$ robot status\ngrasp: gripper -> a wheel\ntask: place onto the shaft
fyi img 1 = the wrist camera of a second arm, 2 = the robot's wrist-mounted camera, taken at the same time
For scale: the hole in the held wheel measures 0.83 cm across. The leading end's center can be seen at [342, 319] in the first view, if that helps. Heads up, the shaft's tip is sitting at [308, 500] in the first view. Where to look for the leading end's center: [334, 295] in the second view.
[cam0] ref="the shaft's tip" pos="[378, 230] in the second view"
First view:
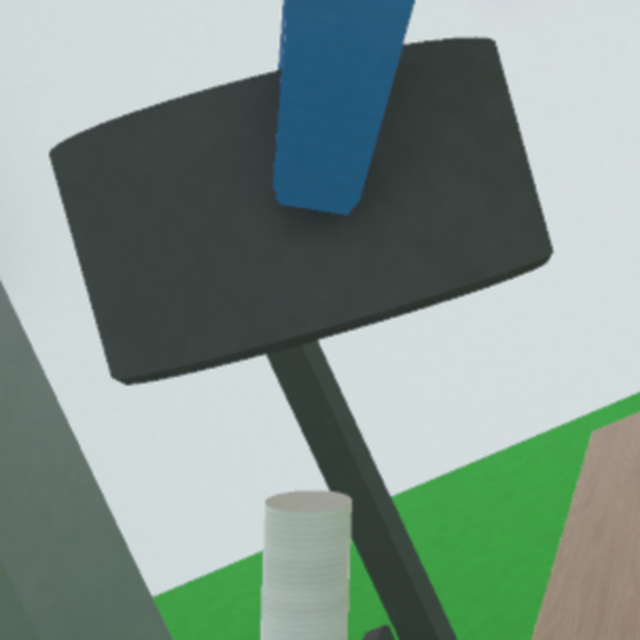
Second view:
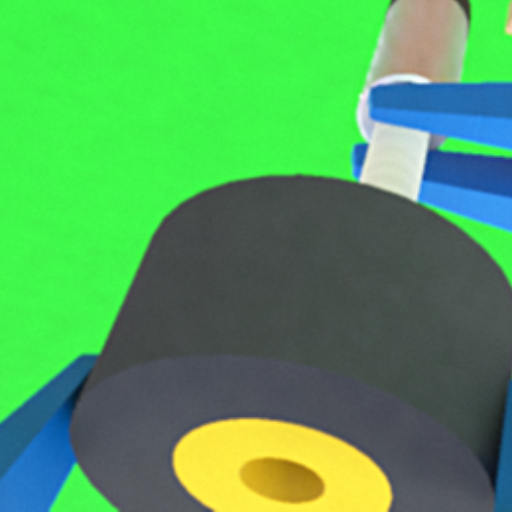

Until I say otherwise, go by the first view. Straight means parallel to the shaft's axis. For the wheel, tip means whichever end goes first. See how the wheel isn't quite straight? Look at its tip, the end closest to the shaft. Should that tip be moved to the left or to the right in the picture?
Left
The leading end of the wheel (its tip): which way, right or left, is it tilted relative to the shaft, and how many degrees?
Right, 17°
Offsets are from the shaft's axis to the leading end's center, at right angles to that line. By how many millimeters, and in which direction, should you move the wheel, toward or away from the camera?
2.6 mm toward the camera
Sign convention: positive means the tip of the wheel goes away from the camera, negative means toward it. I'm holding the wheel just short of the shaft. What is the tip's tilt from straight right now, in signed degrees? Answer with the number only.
-4
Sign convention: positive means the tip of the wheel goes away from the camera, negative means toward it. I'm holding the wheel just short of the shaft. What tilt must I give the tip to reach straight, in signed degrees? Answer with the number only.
4
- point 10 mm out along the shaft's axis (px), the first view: [312, 388]
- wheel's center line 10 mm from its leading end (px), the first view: [312, 213]
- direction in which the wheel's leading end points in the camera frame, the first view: [0.27, 0.96, 0.01]
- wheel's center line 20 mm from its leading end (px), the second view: [284, 474]
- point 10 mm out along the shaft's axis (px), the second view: [366, 282]
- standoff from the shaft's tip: 15.8 mm
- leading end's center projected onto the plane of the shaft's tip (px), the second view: [357, 211]
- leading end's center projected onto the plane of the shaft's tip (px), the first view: [336, 493]
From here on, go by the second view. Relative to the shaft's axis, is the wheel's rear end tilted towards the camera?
no
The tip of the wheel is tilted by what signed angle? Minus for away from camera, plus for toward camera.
+17°
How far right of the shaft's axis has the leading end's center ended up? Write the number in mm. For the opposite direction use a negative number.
-3.0
